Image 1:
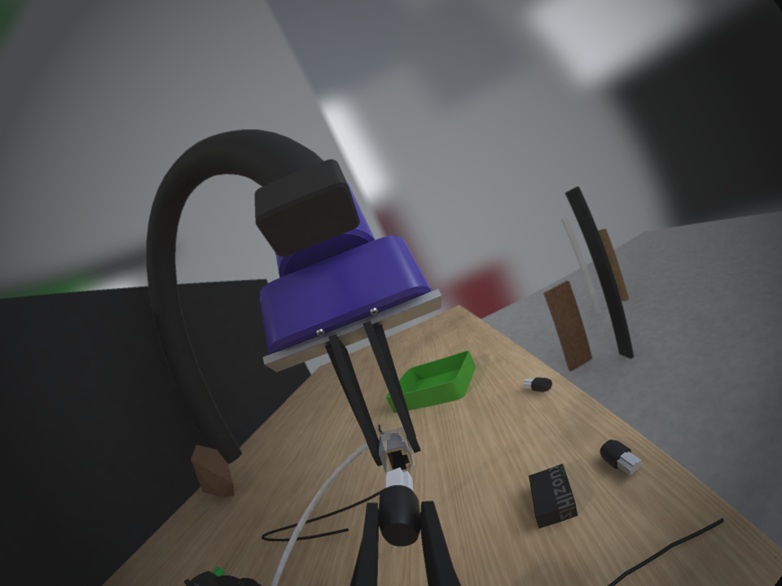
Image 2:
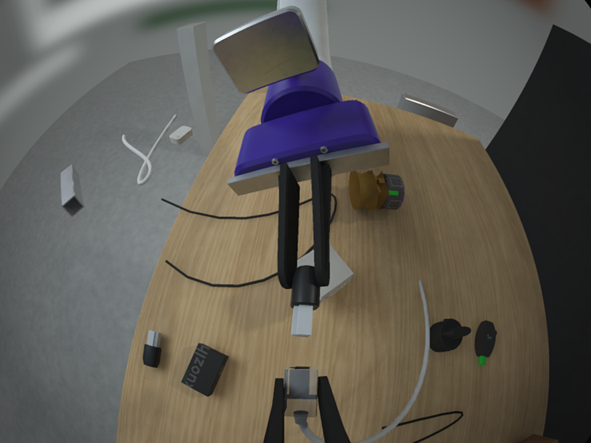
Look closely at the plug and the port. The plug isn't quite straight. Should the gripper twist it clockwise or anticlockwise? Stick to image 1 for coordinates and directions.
clockwise
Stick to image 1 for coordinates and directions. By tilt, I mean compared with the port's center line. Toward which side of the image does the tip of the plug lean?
Right
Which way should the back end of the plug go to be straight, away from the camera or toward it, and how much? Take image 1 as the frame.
Toward the camera, 4.9 degrees.
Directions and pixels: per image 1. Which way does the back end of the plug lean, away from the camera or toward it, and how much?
Away from the camera, 4.9 degrees.
